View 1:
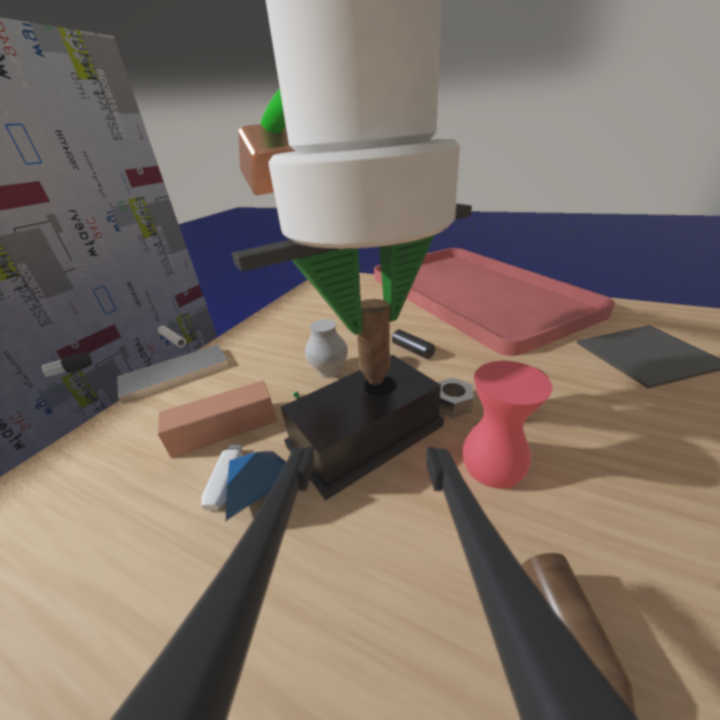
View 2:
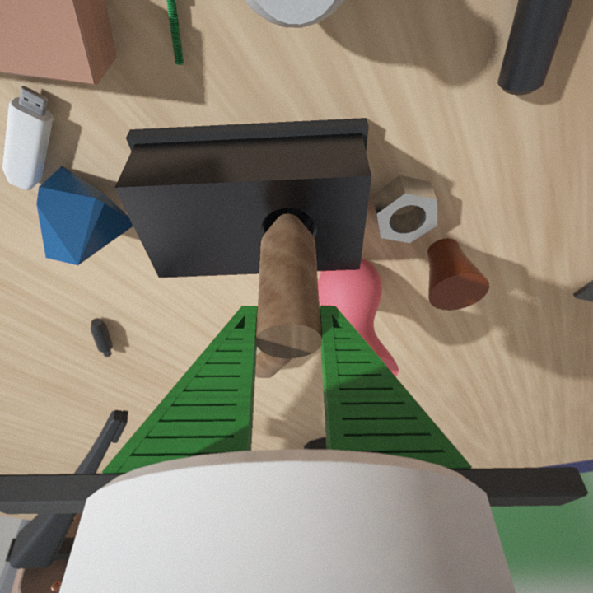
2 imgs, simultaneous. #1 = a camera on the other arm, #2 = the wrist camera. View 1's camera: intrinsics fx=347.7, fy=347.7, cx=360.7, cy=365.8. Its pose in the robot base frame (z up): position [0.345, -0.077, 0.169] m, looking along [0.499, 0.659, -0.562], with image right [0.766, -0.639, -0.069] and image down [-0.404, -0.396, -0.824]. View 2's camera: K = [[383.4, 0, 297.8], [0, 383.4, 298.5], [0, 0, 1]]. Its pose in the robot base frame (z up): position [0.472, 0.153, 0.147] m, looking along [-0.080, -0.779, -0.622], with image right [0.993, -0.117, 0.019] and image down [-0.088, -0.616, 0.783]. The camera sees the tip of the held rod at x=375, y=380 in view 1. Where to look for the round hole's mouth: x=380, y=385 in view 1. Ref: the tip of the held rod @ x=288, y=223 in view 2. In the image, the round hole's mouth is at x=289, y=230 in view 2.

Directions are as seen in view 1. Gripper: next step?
Move the held rod 2.8 mm right and 3.6 mm closer to the camera. Then slide it straight in.
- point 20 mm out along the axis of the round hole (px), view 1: x=378, y=358
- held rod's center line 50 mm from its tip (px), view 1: x=372, y=308
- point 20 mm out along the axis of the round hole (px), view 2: x=289, y=268
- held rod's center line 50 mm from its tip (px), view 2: x=288, y=337
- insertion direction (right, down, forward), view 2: [-0.02, -0.78, 0.62]
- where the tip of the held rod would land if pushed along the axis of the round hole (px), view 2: x=288, y=221
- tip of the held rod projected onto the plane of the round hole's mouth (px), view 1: x=375, y=382
